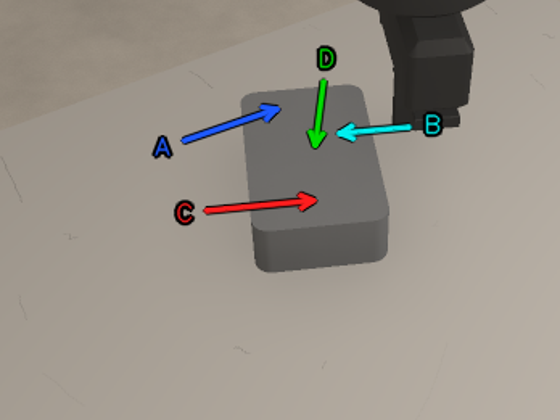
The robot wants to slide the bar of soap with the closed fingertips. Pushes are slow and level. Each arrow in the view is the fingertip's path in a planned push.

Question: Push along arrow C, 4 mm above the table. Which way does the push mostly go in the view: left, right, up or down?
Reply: right

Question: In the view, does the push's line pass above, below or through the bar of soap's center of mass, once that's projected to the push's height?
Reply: Below it

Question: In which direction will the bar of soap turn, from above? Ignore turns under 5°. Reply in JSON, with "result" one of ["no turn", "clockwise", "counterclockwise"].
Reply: {"result": "counterclockwise"}
